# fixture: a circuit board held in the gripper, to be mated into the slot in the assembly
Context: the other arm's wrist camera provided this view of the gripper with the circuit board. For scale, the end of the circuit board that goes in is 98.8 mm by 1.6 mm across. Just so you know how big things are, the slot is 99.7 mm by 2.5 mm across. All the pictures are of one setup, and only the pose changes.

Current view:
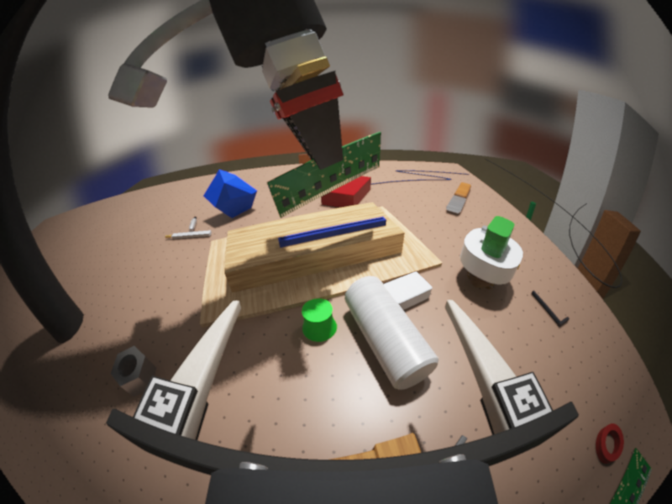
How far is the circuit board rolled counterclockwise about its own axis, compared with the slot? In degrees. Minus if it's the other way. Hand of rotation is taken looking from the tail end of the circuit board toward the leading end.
15
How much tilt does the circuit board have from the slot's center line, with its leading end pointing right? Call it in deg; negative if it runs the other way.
3
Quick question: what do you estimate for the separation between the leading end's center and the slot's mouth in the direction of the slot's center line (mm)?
39.5 mm

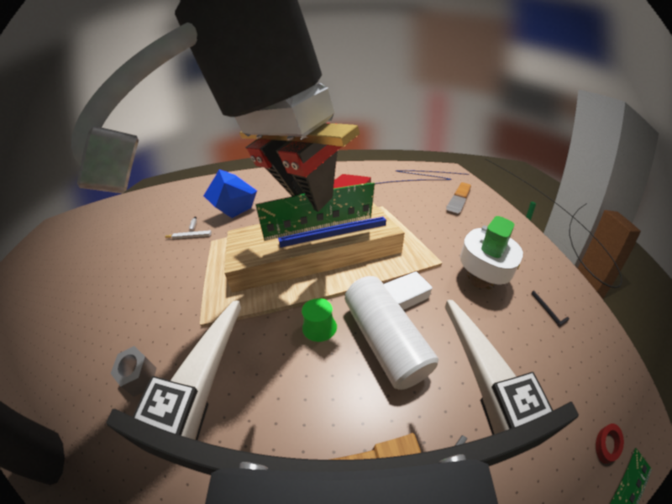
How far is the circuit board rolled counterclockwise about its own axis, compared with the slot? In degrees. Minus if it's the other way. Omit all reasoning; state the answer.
1
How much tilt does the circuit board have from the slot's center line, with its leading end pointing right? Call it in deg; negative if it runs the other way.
-2
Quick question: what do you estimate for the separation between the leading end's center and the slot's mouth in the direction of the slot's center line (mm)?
5.6 mm

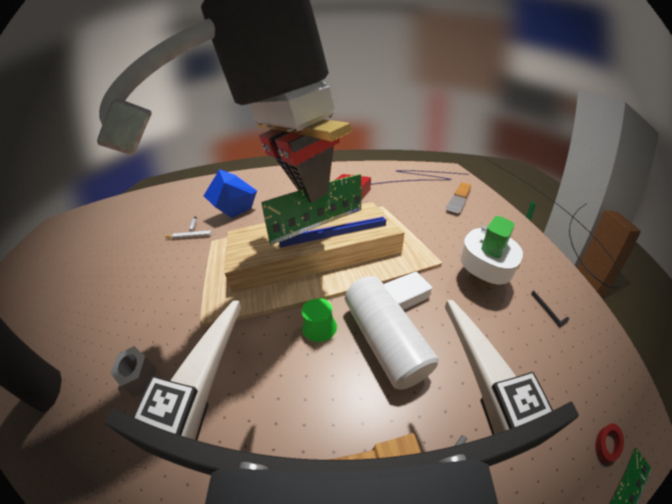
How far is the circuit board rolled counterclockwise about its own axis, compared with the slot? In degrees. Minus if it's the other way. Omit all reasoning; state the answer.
20
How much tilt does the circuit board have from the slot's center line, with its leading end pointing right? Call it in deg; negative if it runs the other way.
0
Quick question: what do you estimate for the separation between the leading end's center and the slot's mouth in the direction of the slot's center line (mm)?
6.6 mm

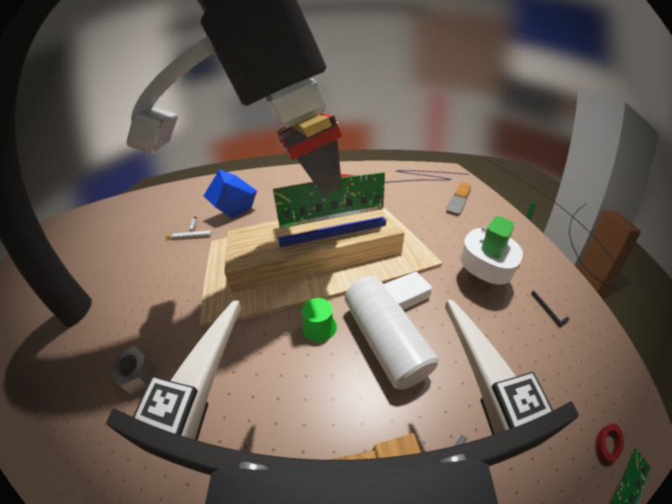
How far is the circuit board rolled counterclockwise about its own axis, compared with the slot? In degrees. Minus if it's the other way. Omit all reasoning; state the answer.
0
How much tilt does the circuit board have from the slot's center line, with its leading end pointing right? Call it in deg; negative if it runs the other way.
0
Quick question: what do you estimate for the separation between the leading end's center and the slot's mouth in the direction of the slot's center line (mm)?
9.9 mm

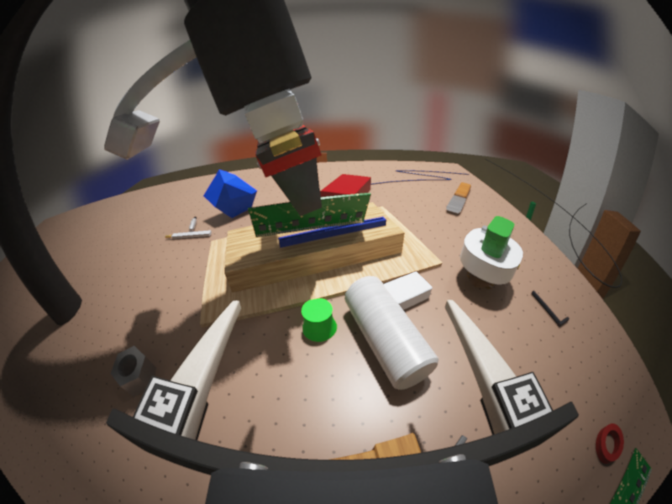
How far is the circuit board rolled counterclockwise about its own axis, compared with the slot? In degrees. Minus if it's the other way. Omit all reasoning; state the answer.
-4
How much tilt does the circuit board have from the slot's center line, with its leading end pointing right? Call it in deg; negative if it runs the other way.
-5
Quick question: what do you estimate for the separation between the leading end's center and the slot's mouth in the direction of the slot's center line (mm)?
3.8 mm

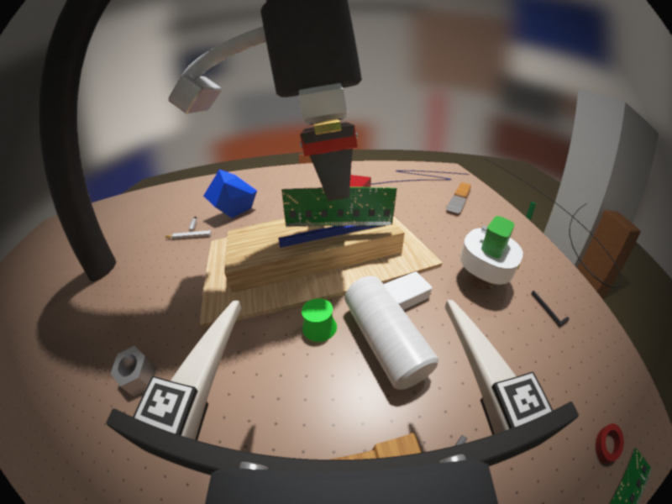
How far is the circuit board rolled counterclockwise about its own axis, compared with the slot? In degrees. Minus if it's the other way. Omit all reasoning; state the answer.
-16
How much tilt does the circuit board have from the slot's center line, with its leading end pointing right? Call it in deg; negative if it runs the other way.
-2
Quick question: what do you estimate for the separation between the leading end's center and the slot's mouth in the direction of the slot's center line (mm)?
2.2 mm

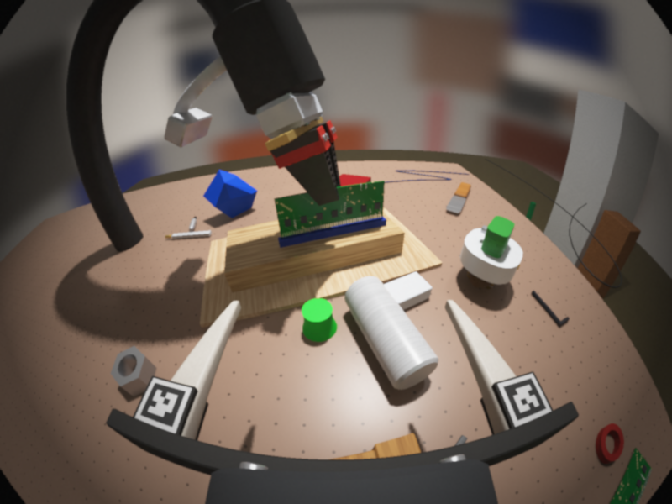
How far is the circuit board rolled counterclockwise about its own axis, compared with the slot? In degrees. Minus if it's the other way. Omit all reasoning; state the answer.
0
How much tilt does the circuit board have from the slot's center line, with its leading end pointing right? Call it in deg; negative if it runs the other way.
0
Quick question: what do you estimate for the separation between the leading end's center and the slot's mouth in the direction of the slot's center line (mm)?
1.5 mm

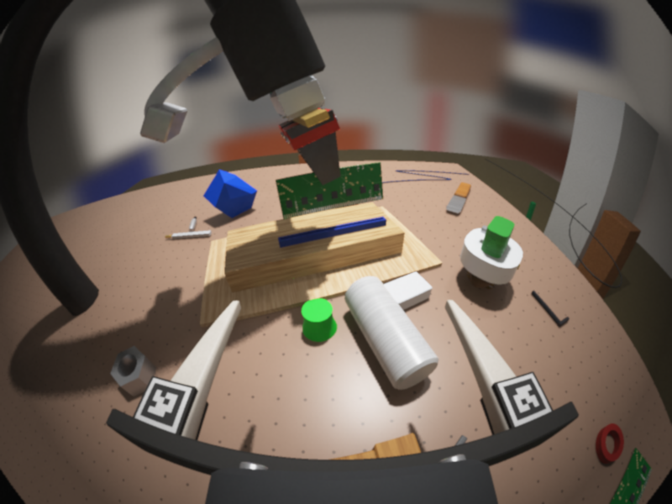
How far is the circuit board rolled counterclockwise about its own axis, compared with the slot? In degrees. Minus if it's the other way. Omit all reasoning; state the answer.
-2
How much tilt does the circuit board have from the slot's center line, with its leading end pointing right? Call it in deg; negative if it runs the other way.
4
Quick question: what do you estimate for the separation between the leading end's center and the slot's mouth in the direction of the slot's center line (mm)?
13.3 mm
